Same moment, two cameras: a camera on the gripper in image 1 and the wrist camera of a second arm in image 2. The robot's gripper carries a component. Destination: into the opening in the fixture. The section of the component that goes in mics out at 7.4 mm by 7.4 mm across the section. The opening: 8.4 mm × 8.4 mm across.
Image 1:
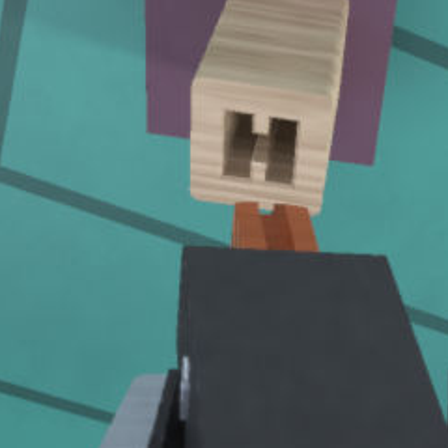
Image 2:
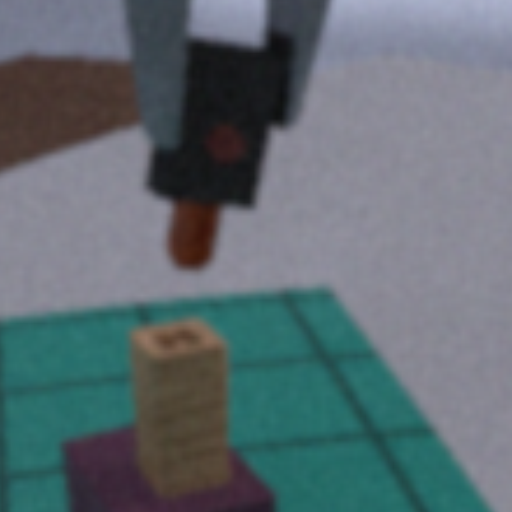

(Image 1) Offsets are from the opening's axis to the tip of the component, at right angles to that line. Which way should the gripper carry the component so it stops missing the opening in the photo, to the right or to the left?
It should carry it to the left.
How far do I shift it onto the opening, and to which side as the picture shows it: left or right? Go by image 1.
2.5 mm to the left
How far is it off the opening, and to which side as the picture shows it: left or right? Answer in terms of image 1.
2.5 mm to the right
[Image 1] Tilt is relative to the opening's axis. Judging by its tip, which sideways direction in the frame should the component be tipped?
Right
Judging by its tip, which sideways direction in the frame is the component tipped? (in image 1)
Left
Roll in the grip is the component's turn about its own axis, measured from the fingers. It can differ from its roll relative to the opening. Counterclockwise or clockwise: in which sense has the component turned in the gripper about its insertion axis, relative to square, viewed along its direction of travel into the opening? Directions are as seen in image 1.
Clockwise
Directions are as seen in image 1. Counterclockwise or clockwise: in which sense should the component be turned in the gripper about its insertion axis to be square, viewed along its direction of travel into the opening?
Counterclockwise
